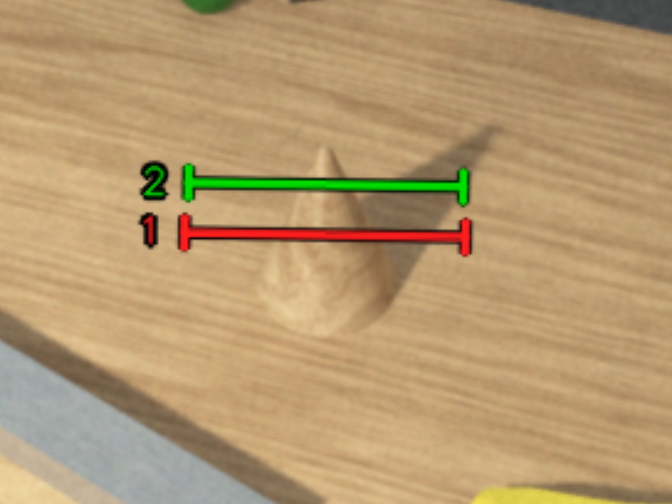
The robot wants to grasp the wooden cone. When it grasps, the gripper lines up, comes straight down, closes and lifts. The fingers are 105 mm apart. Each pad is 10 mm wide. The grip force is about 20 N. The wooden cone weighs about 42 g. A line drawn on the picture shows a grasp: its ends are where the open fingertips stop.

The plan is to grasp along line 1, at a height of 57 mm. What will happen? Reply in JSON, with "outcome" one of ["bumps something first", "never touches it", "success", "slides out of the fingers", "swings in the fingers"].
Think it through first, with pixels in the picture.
Open fingertips: [184, 232] and [465, 237]
Way in: clear.
Between the pads: nothing. They close 10 mm to the side of it.
Answer: {"outcome": "never touches it"}
